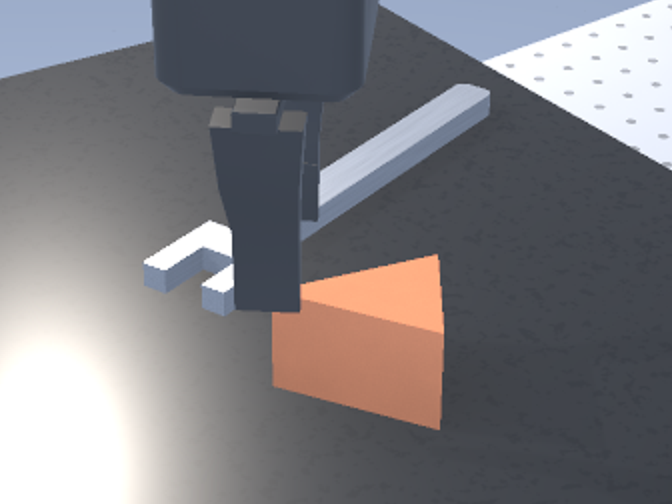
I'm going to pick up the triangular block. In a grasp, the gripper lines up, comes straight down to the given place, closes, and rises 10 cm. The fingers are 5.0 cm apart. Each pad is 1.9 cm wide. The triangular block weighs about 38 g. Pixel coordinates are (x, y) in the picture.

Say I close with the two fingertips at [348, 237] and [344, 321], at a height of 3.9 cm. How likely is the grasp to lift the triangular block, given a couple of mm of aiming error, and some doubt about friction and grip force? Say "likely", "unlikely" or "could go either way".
unlikely
